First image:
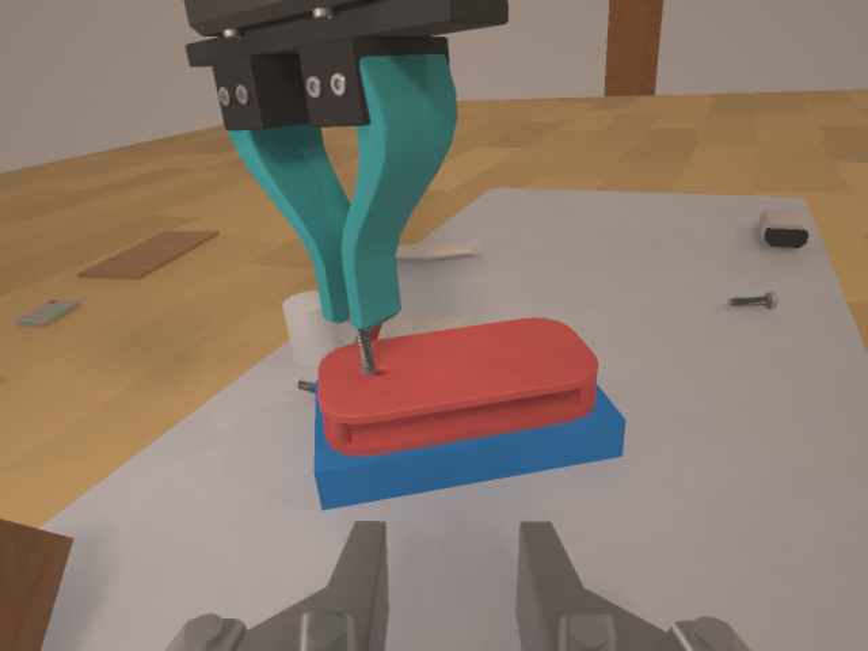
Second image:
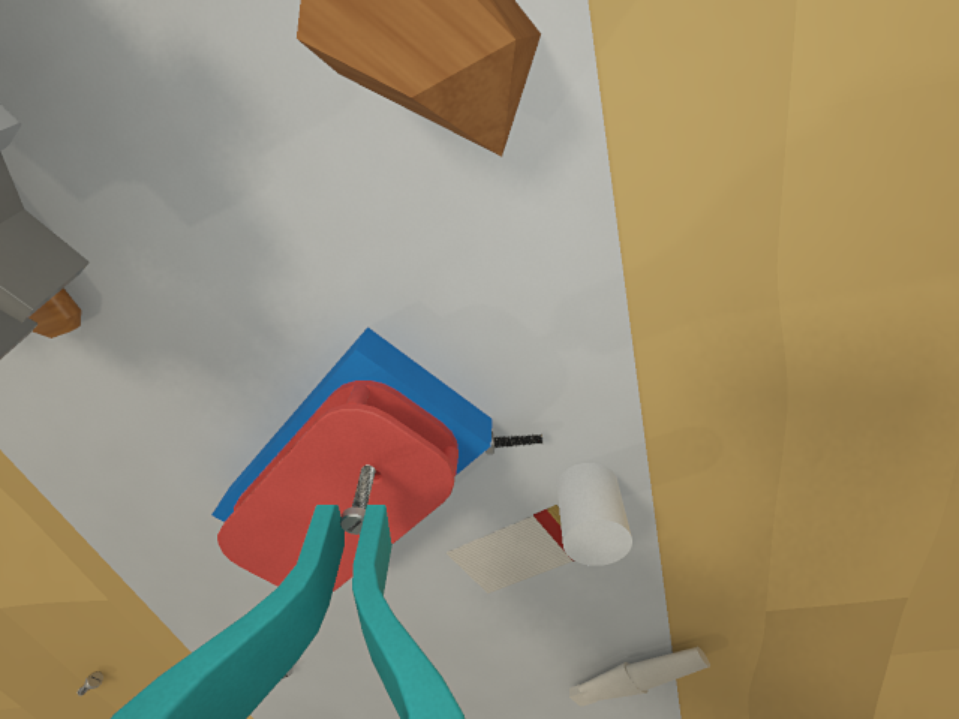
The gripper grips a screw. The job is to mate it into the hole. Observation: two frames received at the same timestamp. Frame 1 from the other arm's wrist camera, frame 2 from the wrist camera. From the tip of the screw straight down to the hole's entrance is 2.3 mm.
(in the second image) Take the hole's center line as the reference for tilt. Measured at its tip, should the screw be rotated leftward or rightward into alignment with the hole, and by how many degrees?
Rightward, 4°

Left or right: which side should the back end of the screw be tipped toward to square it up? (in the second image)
Left

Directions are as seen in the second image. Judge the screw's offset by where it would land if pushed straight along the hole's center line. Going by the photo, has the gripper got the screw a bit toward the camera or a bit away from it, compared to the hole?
A bit toward the camera, 4.6 mm.

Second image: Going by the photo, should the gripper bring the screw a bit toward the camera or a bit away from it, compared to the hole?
A bit away from the camera, 4.6 mm.
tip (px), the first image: (369, 371)
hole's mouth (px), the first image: (380, 370)
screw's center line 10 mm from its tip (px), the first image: (365, 341)
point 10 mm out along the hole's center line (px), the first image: (377, 342)
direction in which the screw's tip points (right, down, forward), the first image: [0.08, 0.92, 0.38]
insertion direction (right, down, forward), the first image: [0.07, 0.89, 0.45]
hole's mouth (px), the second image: (372, 476)
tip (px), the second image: (368, 469)
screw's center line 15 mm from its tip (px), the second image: (357, 512)
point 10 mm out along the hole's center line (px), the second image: (364, 502)
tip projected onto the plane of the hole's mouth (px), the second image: (370, 463)
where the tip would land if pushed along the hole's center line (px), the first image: (370, 378)
